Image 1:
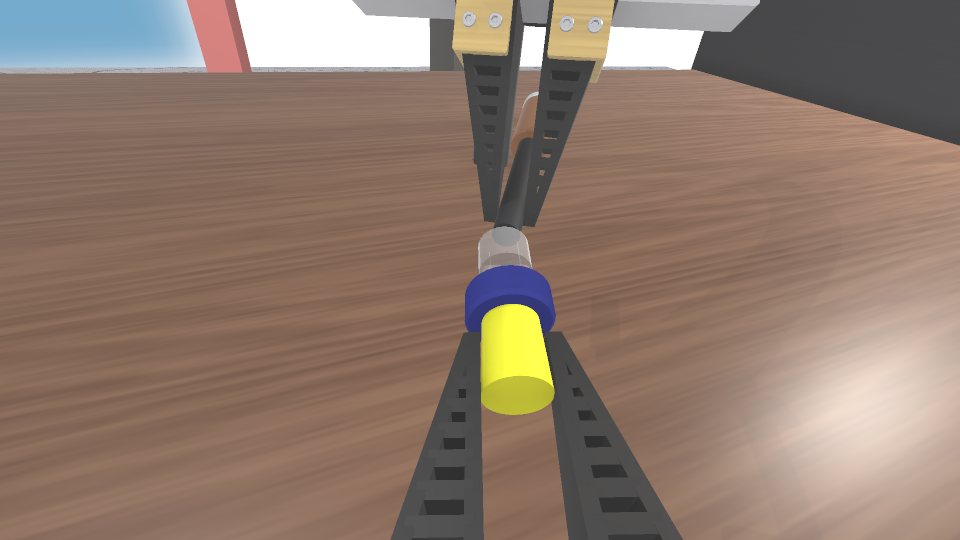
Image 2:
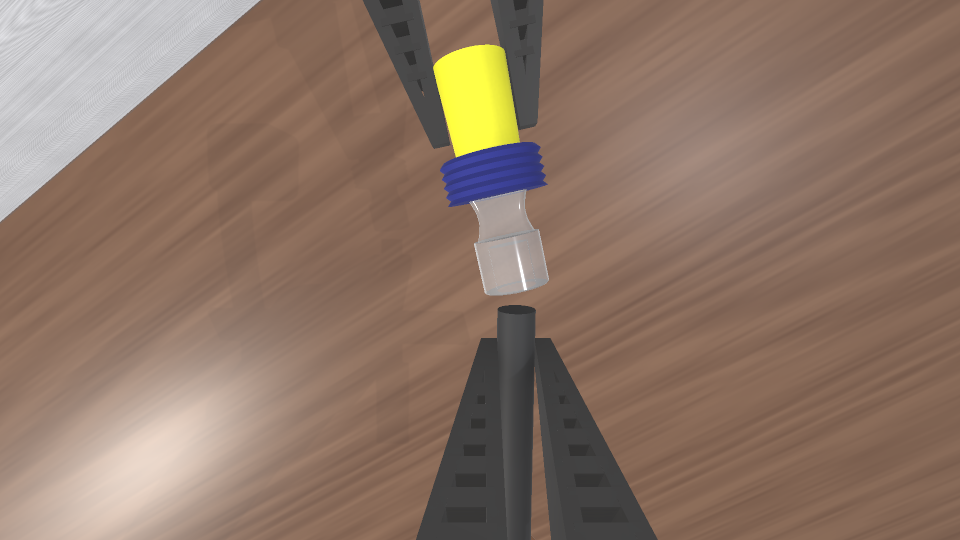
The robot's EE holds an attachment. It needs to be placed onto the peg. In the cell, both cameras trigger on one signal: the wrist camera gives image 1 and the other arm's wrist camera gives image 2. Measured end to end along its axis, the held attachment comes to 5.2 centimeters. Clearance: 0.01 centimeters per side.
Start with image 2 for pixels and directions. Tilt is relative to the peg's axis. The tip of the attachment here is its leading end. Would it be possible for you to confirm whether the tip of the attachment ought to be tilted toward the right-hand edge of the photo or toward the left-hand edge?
It ought to be tilted toward the left-hand edge.
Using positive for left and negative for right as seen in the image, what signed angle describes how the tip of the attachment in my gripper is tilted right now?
-13°
